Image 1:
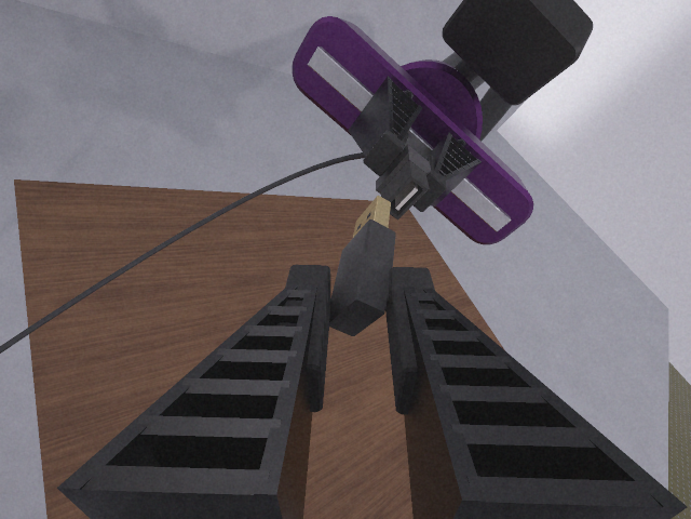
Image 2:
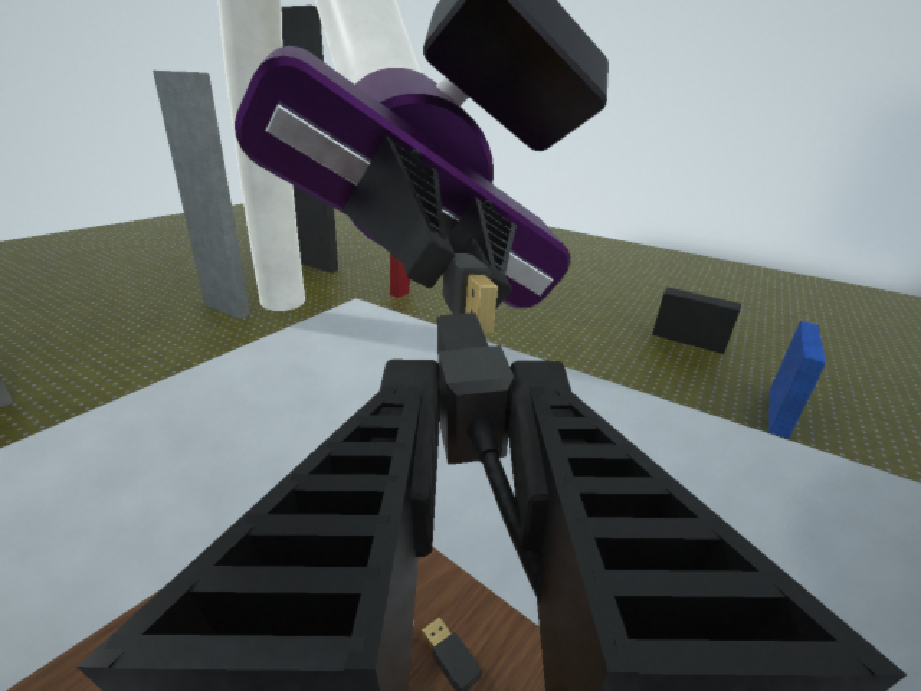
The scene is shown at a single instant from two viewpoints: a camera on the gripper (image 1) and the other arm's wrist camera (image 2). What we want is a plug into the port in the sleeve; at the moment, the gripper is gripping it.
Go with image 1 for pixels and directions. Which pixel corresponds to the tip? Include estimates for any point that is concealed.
(373, 211)
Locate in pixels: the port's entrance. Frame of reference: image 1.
(404, 198)
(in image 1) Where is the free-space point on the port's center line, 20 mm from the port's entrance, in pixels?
(407, 230)
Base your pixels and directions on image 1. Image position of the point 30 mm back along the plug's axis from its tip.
(358, 296)
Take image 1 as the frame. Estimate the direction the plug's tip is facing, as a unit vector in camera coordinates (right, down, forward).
[0.16, -0.74, 0.66]
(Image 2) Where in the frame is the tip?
(487, 310)
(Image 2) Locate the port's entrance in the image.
(455, 345)
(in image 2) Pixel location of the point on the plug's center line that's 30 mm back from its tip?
(459, 279)
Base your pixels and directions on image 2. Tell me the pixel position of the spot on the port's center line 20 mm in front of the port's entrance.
(442, 298)
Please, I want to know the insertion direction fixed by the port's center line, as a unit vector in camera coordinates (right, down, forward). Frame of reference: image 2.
[0.17, 0.56, -0.81]
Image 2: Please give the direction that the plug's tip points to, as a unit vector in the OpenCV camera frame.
[0.23, 0.37, -0.90]
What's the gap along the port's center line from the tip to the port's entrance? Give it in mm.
17.3 mm
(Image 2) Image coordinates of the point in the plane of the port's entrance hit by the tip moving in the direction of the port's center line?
(504, 350)
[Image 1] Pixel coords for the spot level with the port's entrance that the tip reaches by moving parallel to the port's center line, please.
(374, 186)
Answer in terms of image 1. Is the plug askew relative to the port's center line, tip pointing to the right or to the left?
right
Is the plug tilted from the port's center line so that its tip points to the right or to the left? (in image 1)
right
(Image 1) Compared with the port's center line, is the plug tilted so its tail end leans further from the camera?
yes
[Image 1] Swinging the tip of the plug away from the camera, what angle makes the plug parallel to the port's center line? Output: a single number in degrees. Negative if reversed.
11
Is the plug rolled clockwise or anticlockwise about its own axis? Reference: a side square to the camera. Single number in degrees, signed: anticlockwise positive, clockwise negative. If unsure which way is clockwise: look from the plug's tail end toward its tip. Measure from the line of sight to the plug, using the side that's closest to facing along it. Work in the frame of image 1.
-25
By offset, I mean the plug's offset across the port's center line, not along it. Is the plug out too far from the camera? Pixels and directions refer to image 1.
No
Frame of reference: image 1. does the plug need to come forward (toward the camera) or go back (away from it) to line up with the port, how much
back, 5.1 mm
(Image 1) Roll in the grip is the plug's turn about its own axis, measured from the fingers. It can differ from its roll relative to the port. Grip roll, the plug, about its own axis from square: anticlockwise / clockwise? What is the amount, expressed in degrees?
clockwise, 28°
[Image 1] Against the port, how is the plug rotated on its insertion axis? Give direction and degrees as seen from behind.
Anticlockwise 6°
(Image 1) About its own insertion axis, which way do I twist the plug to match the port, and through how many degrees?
Clockwise, through 6 degrees.
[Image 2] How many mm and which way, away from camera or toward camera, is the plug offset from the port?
5.9 mm away from the camera.
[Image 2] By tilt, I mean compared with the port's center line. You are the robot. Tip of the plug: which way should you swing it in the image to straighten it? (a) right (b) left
b
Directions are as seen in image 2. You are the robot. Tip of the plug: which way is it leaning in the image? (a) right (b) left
a
